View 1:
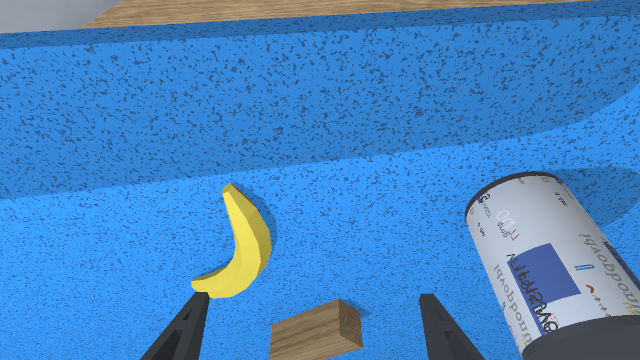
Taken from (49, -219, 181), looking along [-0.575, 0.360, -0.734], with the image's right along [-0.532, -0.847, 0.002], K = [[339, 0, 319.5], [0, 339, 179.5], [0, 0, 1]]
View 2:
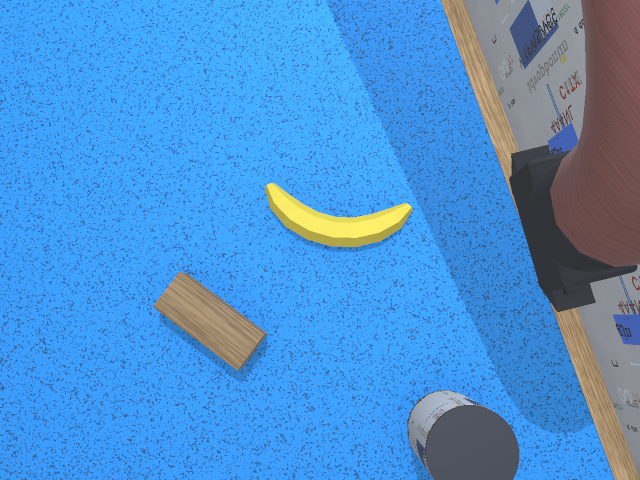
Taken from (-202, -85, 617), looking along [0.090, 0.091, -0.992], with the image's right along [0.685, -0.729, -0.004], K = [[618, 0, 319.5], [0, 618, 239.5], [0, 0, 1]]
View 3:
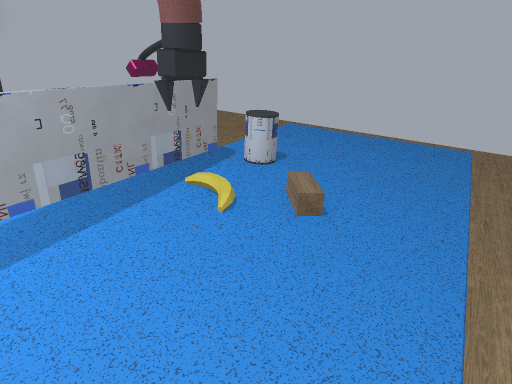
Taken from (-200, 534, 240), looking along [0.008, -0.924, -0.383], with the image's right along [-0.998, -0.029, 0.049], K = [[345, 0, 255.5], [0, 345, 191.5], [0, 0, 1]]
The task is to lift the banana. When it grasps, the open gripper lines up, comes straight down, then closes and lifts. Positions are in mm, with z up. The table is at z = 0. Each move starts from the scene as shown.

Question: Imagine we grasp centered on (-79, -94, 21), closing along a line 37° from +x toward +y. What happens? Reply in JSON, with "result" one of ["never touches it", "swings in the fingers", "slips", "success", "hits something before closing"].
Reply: {"result": "never touches it"}

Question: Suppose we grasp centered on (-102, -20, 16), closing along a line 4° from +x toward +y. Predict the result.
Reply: A finger hits the banana on the way in.

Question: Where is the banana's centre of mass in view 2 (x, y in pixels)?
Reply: (334, 222)
